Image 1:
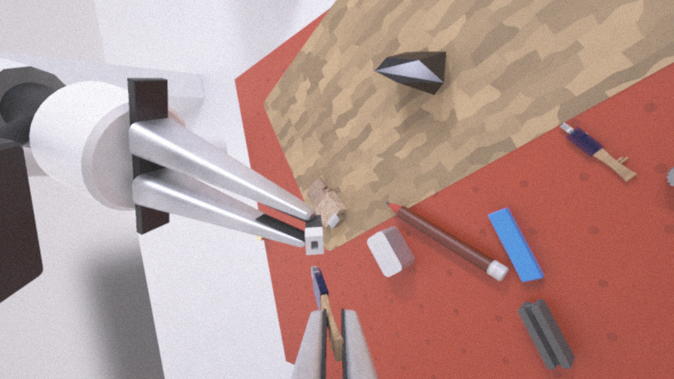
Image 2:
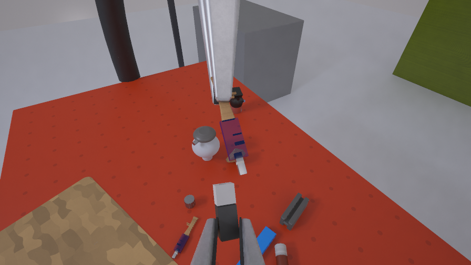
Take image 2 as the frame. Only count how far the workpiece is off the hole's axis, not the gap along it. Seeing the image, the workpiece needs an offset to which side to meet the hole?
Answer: The left
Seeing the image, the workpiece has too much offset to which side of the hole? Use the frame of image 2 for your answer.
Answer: The right
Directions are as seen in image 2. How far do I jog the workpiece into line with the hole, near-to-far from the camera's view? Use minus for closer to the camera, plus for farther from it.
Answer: -2 mm
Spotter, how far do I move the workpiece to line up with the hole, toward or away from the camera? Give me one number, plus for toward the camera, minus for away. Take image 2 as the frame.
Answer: +2 mm
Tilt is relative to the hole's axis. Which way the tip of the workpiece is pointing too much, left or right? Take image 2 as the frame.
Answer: It points too much to the right.
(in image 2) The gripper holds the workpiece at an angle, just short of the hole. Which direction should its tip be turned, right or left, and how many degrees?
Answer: Left, 8 degrees
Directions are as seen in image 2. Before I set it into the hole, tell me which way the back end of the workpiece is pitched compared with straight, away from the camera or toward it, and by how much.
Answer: Away from the camera by 6°
